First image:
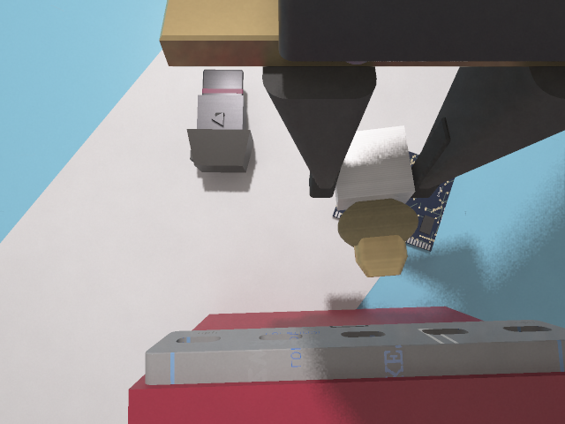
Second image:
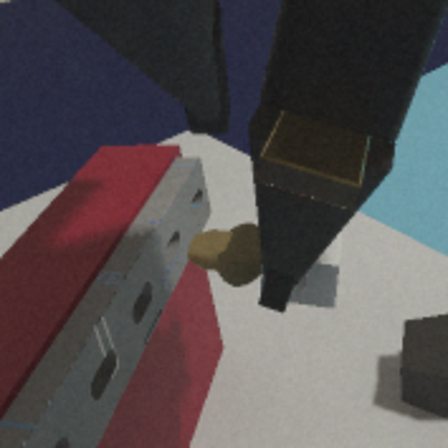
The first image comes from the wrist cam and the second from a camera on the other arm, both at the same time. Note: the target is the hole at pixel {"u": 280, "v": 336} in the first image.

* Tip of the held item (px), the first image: (383, 276)
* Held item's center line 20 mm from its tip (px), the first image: (374, 211)
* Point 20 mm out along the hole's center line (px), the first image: (279, 281)
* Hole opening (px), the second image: (172, 247)
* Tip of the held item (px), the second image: (192, 246)
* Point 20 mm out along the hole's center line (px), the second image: (223, 249)
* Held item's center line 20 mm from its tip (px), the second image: (257, 255)
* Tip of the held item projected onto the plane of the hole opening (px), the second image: (122, 244)
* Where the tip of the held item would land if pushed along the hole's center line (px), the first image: (388, 355)
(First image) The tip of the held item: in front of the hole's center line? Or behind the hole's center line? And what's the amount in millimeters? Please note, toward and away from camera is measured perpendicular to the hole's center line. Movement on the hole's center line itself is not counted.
22.0 mm in front
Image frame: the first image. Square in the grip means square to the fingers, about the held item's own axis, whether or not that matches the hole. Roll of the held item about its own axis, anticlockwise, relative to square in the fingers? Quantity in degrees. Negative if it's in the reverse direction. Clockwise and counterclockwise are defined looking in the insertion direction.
-7
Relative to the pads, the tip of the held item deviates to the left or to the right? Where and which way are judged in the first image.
Right
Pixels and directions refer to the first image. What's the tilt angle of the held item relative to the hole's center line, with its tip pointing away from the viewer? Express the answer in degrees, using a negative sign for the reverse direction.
-8
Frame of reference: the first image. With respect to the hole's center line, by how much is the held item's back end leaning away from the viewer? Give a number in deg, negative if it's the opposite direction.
8
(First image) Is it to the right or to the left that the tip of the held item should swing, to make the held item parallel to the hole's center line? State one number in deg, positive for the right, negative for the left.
-3
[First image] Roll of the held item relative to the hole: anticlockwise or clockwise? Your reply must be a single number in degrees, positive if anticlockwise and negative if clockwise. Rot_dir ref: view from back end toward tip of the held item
-7
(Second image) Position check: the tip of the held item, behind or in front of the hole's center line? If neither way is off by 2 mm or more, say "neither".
In front
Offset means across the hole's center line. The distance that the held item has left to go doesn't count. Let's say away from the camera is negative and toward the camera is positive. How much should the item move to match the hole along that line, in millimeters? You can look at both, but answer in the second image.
-40.7 mm
